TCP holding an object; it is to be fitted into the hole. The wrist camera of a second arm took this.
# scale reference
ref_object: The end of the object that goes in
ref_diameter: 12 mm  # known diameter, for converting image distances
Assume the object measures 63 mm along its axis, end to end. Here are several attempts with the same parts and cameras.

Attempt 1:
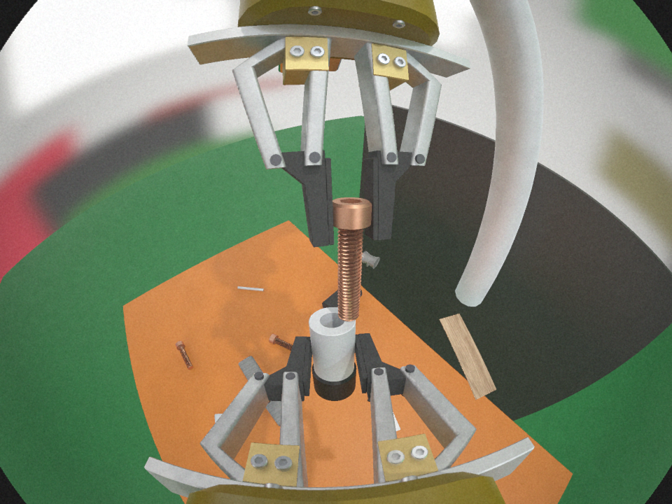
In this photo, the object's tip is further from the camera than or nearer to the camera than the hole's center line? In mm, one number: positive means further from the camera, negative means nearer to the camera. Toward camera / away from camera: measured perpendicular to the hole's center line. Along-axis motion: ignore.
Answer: 3.6
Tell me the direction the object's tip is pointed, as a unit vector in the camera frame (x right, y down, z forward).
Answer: [0.01, 0.90, 0.44]

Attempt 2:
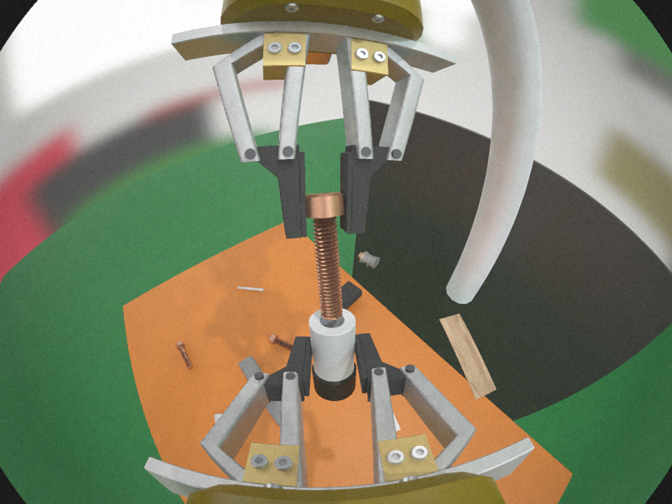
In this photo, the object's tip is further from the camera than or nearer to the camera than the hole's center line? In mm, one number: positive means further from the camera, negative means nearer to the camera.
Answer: -0.4
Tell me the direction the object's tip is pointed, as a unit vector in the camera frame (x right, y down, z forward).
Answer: [0.06, 0.96, 0.29]

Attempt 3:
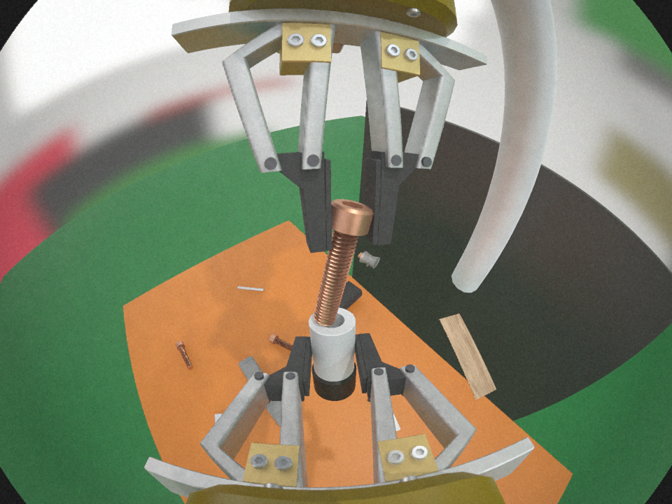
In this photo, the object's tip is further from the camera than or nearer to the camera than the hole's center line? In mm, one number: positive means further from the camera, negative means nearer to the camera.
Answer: -0.9
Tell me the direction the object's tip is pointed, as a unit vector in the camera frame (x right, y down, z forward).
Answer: [-0.21, 0.87, 0.44]

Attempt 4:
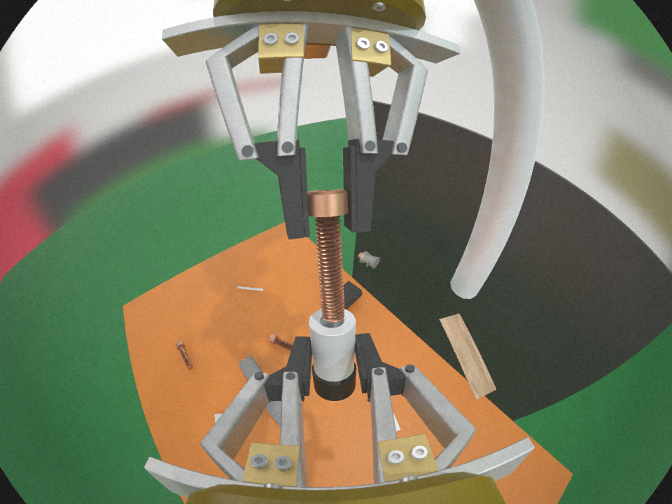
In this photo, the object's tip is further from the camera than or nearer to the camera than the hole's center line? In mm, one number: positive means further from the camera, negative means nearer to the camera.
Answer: -4.3
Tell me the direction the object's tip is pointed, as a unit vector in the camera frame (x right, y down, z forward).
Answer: [0.05, 0.95, 0.32]

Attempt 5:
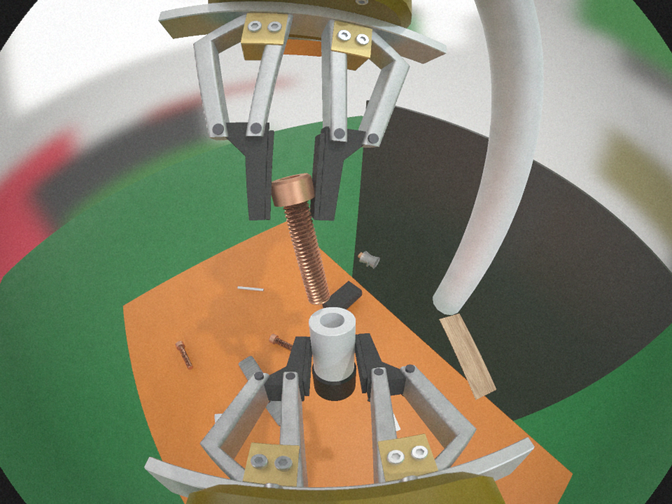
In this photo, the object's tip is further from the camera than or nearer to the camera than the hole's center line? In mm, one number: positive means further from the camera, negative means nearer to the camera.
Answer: 2.6
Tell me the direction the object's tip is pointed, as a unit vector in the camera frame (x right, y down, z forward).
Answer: [0.18, 0.88, 0.44]

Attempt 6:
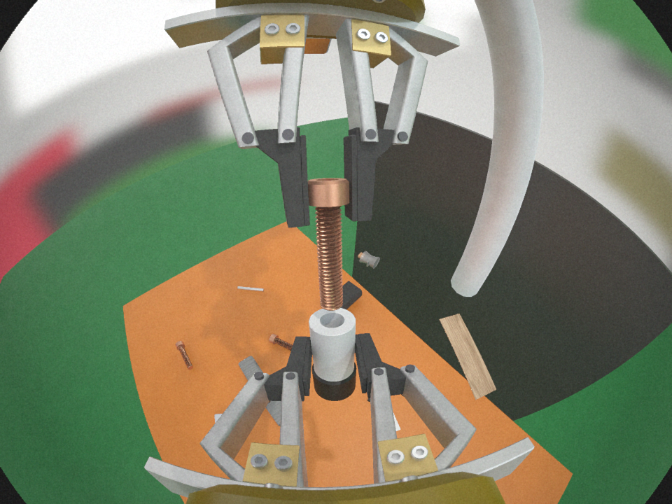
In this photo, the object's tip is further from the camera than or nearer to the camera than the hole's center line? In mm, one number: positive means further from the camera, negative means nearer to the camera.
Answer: 0.0
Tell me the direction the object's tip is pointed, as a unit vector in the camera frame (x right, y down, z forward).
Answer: [0.02, 0.92, 0.40]

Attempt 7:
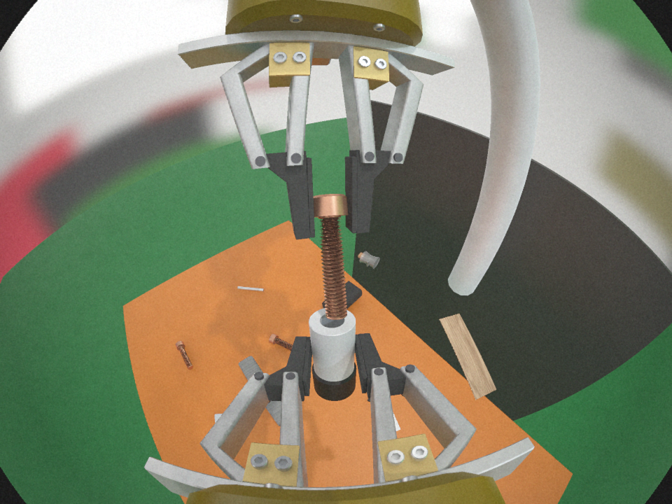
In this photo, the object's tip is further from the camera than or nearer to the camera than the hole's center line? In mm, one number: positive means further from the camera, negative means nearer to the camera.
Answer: 0.2
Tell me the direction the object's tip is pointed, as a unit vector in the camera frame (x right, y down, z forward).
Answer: [0.07, 0.99, 0.15]

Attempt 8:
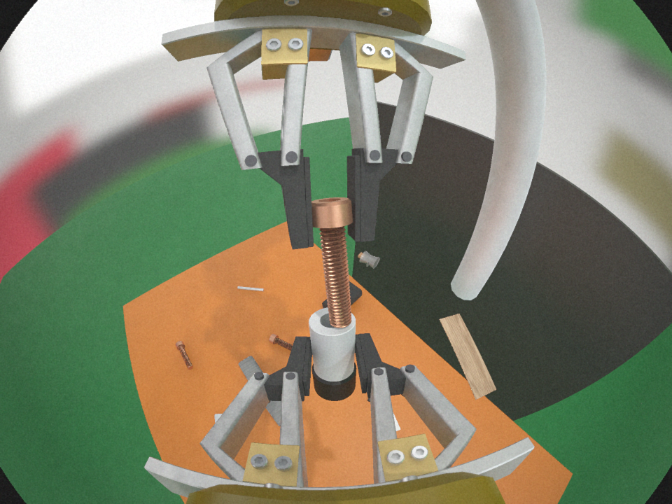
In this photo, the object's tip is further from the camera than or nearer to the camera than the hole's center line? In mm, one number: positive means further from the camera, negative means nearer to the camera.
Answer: -3.6
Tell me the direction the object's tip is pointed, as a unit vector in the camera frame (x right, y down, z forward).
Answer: [0.08, 0.93, 0.36]
